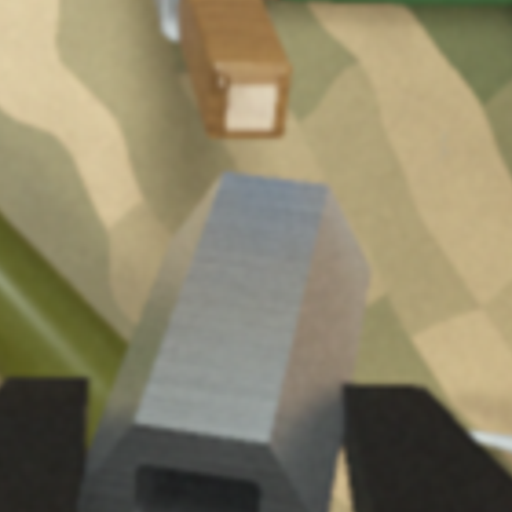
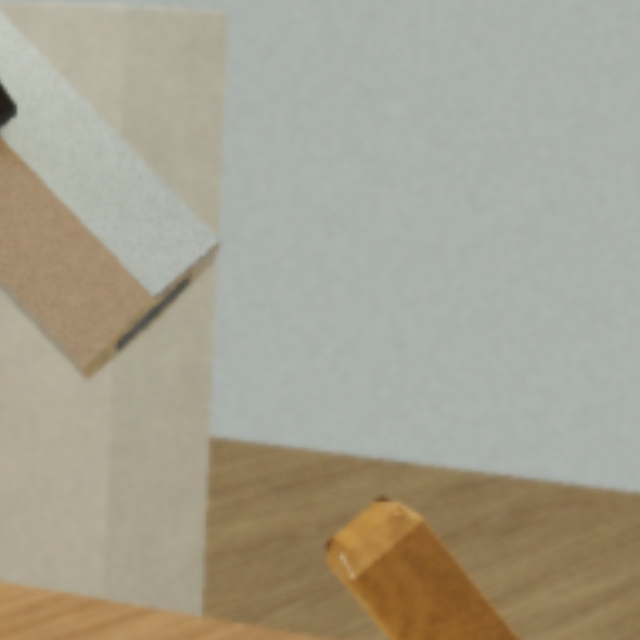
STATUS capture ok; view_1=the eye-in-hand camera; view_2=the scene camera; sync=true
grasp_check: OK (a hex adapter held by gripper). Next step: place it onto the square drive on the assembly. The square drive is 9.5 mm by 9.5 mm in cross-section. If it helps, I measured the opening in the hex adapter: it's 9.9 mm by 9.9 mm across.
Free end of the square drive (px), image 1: [251, 108]
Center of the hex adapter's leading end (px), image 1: [269, 254]
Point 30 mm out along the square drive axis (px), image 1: [296, 233]
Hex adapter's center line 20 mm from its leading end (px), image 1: [237, 371]
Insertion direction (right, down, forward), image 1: [-0.09, -0.59, 0.81]
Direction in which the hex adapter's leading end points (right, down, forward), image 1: [0.22, -0.61, 0.76]
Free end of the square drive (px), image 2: [361, 525]
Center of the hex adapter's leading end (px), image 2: [153, 313]
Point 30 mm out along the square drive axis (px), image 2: [176, 295]
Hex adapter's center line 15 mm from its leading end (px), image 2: [47, 202]
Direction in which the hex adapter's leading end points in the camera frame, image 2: [0.69, 0.72, -0.07]
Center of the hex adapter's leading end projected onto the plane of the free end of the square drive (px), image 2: [335, 537]
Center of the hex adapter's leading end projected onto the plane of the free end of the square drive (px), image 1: [229, 128]
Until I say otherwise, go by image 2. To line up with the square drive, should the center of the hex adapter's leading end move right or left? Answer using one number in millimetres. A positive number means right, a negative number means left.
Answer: 3
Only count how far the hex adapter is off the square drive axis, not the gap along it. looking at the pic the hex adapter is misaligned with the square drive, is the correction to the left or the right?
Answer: to the right
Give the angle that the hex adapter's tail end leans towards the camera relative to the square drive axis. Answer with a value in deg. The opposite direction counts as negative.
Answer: -17
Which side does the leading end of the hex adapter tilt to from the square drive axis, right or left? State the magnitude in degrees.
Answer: 5° right
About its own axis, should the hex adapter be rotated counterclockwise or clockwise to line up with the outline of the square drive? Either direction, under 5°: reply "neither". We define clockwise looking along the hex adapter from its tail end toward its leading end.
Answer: neither
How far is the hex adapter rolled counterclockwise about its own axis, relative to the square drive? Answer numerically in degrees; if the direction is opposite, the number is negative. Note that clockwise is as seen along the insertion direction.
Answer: 1
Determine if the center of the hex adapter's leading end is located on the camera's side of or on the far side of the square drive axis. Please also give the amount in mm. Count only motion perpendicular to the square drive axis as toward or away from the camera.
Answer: 2 mm to the far side
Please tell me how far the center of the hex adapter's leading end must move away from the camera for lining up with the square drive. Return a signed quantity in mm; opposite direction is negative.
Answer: -2
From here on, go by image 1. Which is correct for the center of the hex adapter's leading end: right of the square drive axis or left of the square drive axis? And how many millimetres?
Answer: 3 mm left
